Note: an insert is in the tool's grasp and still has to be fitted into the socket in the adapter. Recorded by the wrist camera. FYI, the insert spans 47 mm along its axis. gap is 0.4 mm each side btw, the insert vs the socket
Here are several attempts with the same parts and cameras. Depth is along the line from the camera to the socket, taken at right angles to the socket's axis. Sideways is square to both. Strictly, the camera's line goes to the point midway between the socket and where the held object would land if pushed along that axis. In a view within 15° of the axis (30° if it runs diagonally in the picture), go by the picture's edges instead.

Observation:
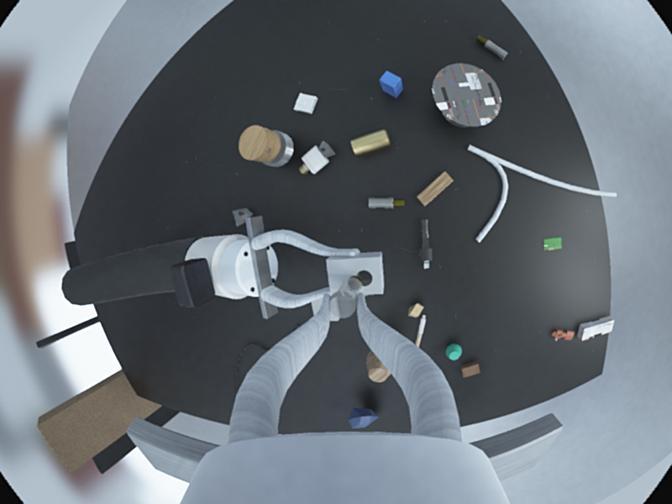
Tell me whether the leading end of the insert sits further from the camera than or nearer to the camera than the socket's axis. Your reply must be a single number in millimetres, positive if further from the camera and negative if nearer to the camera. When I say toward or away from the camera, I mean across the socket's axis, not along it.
5
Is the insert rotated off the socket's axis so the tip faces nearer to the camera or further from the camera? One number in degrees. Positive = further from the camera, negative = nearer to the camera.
5
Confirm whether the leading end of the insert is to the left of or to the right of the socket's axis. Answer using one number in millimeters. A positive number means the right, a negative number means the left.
-4
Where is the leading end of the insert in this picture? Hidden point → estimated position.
(355, 283)
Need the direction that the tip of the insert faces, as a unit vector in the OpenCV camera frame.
[0.22, -0.10, 0.97]

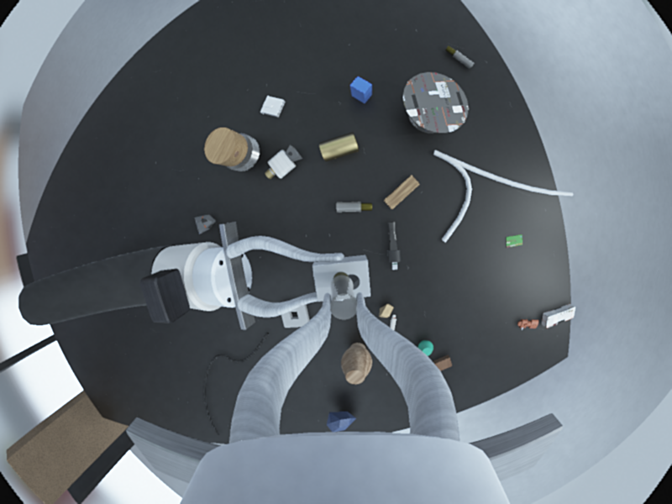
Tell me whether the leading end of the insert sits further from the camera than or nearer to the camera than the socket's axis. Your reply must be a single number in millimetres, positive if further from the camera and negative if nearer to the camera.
-3
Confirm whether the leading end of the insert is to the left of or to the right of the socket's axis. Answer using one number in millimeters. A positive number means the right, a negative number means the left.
-7
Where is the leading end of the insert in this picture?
(341, 279)
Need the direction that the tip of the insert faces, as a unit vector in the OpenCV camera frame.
[0.00, -0.18, 0.98]

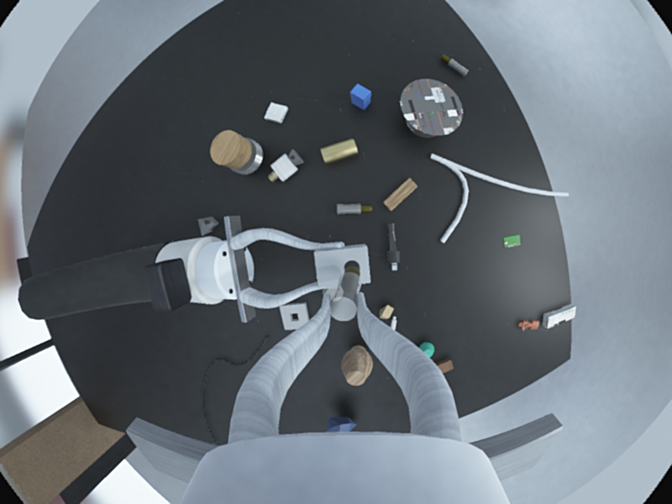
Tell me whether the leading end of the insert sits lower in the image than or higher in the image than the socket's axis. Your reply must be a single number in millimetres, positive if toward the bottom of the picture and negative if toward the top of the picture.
2
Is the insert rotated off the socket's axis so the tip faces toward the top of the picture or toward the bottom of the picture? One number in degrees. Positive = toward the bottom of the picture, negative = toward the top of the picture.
-10
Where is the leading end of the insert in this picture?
(352, 273)
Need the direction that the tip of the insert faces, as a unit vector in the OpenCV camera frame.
[0.17, -0.29, 0.94]

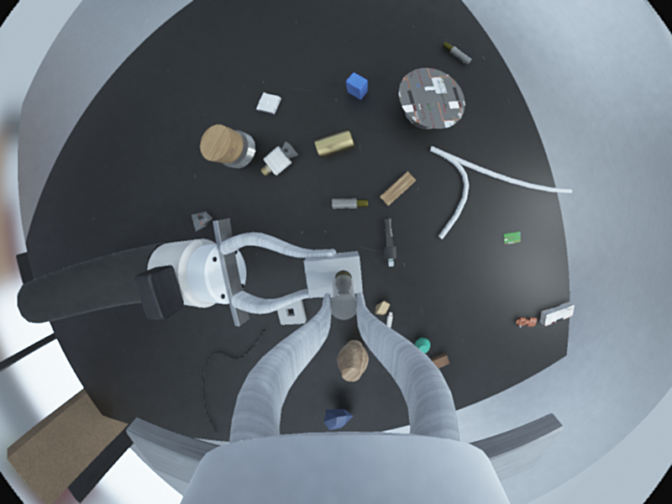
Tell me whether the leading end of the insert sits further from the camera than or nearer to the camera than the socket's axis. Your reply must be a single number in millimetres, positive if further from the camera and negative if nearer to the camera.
0
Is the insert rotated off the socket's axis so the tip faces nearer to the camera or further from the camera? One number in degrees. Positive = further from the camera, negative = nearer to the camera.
0
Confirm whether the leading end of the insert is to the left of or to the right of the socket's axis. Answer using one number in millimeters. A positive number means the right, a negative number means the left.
0
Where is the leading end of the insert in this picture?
(343, 278)
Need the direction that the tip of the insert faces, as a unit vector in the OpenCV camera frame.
[0.03, -0.19, 0.98]

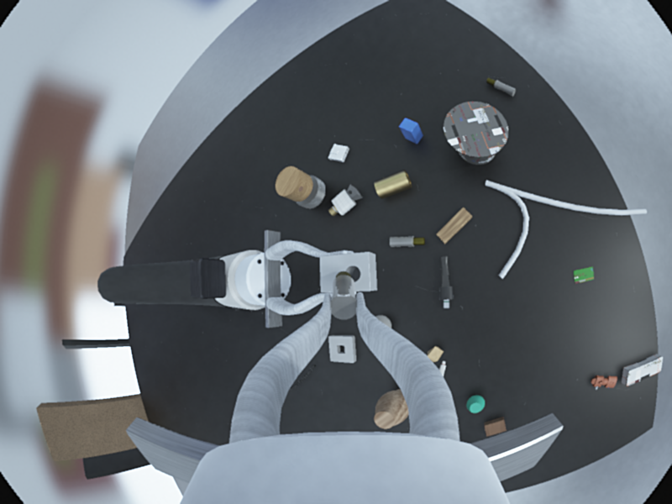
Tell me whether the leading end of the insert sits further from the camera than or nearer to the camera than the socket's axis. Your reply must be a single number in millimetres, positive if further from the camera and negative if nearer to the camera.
5
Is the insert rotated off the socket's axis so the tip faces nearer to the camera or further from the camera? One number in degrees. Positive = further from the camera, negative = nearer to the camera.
24
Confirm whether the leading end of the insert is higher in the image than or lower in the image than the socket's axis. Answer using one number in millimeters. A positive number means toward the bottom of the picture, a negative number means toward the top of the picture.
3
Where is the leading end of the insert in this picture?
(343, 278)
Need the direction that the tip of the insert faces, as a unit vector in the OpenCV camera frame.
[0.03, -0.19, 0.98]

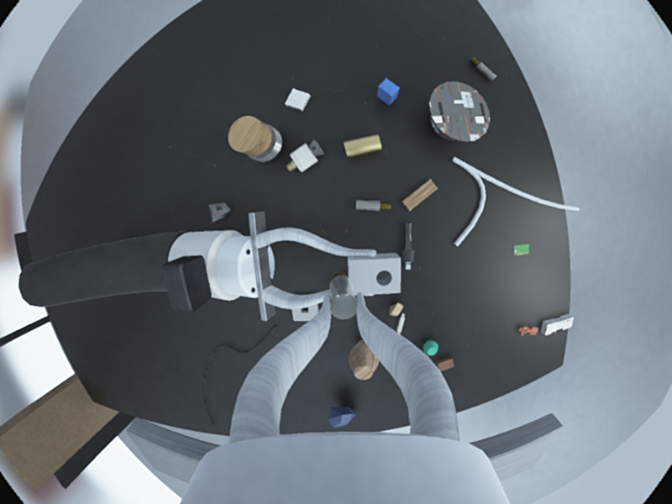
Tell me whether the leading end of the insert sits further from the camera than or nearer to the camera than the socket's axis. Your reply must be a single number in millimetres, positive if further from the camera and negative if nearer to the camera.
-10
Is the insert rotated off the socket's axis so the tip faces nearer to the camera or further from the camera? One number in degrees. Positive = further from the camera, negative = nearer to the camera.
0
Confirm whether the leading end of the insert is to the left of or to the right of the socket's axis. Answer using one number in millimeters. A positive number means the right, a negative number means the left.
-30
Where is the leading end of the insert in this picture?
(340, 279)
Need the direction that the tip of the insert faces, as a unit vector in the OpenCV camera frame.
[-0.01, -0.17, 0.98]

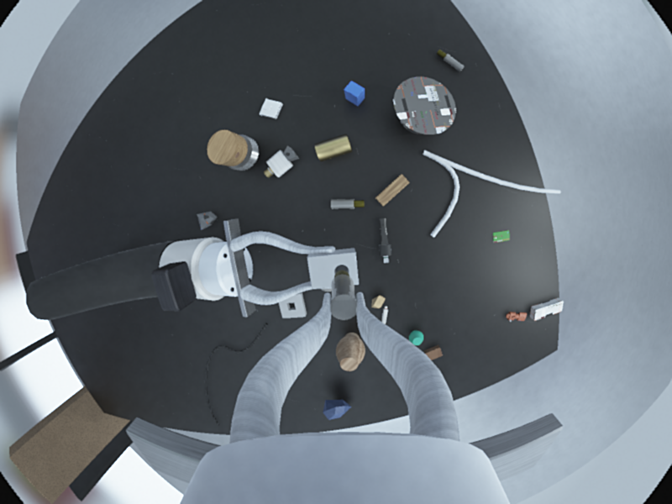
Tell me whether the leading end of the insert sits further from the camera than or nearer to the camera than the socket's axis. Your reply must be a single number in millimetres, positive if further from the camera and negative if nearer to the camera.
-3
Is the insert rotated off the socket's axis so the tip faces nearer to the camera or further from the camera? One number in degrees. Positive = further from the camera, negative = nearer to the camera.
-1
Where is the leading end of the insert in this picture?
(342, 277)
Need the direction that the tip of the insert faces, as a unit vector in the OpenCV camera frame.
[0.01, -0.21, 0.98]
